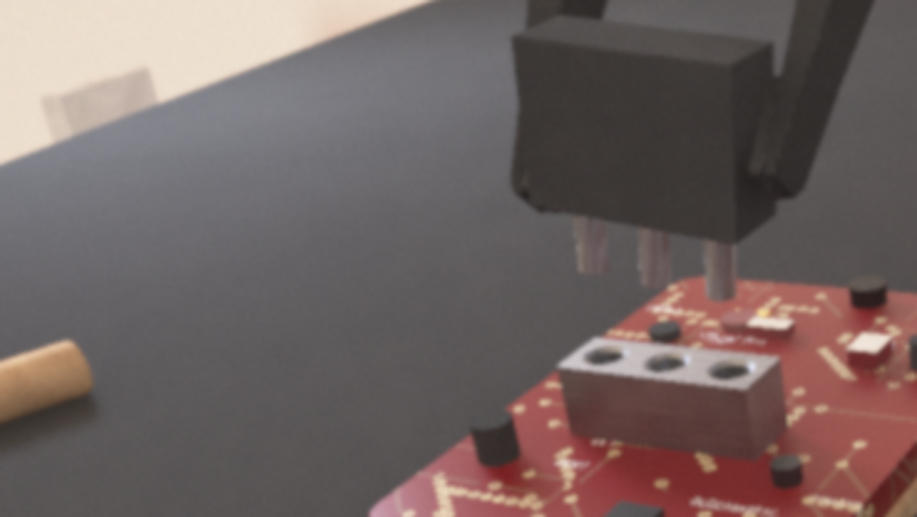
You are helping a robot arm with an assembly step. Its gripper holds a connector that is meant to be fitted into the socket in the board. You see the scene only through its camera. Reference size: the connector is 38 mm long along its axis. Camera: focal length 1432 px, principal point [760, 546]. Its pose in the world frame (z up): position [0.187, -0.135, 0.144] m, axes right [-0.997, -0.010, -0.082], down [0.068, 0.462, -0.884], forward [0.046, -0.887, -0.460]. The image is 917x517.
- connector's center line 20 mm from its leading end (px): [648, 160]
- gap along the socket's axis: 12.2 mm
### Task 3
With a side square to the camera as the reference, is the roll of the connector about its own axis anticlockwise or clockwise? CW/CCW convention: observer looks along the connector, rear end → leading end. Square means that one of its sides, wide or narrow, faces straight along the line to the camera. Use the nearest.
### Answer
clockwise
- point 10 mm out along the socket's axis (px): [656, 304]
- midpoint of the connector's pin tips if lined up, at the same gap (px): [654, 291]
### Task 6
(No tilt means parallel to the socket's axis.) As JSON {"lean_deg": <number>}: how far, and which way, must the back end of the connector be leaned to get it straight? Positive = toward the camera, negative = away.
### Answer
{"lean_deg": -3.7}
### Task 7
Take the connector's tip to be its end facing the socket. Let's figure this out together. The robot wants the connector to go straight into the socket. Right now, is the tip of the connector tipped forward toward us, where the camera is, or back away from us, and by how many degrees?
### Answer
Back away from us, 3.7 degrees.
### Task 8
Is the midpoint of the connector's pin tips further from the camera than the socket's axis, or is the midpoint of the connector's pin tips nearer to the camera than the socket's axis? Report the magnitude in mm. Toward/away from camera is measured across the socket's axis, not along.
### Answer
further, 4.1 mm
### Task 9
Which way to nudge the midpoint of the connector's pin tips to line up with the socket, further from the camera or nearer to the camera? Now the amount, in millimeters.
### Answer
nearer, 4.1 mm
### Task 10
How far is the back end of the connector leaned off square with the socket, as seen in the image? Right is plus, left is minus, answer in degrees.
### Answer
5.4°
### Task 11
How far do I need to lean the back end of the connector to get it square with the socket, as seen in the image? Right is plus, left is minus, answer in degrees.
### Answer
-5.4°
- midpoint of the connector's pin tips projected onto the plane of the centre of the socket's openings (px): [667, 351]
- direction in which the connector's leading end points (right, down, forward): [0.02, 0.82, 0.57]
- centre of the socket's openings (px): [666, 362]
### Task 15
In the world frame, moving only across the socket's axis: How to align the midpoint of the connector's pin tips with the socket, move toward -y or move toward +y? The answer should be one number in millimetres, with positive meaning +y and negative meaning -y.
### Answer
4.1
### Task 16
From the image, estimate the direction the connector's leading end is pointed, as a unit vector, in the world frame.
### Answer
[0.06, -0.12, -0.99]
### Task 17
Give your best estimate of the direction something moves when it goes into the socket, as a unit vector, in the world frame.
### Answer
[-0.04, -0.07, -1.00]
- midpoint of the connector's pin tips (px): [656, 282]
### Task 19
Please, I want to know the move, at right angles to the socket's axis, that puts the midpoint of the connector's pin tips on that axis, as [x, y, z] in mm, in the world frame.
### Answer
[0.0, 4.1, -0.3]
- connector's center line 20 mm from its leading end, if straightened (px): [636, 159]
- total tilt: 6.5°
